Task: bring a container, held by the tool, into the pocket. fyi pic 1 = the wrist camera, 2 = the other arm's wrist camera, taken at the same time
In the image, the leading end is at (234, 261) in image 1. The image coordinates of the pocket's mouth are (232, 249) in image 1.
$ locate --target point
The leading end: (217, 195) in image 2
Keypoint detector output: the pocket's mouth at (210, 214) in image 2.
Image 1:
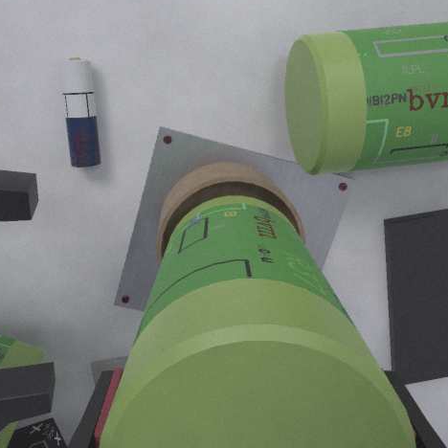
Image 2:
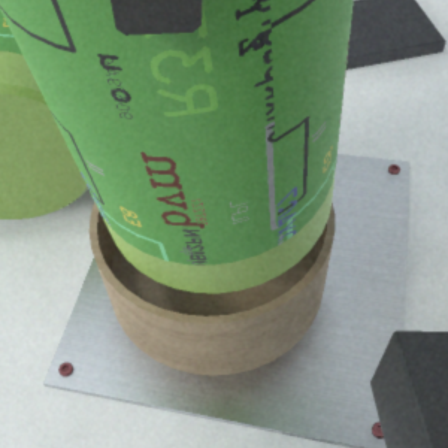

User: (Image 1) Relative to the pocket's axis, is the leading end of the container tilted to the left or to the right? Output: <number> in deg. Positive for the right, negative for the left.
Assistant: 4
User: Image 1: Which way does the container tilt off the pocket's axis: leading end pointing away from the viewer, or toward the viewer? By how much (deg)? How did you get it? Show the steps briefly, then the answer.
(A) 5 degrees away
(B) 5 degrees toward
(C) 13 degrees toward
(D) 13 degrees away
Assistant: Leading end at (234, 261)
50 mm back along its center line: (240, 317)
If it were straight, that would be at (253, 326)
The difference has a component of 11.5 px toward the viewer
At about 2.64 px/mm, that's 11.5 / 2.64 = 4.4 mm
Its back end leans asin(4.4 / 50) = 5° that way, so its leading end points away from the viewer
=> A
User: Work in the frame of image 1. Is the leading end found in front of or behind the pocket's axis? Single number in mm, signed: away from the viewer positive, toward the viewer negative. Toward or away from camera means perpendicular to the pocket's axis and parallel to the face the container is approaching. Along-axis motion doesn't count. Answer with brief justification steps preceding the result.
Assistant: Image 1: leading end at (234, 261), pocket at (232, 249)
Image 2: leading end at (217, 195), pocket at (210, 214)
Let g be the gap along the axis, d the offset away from image 1's camera, and s the offset to the right in image 1
s ≈ -0.5 mm
In image 1 it looks 5.5 mm out along the axis: 0.41 g + 0.91 d = 5.5
In image 2 it looks 5.3 mm out along the axis: 0.62 g + 0.21 d + 0.76 s = 5.3
Solving: g = 8.4 mm, d = 2.3 mm
=> 2.3
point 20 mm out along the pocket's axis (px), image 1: (237, 268)
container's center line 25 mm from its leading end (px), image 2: (207, 135)
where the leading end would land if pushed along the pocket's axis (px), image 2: (219, 213)
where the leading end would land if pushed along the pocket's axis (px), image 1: (232, 253)
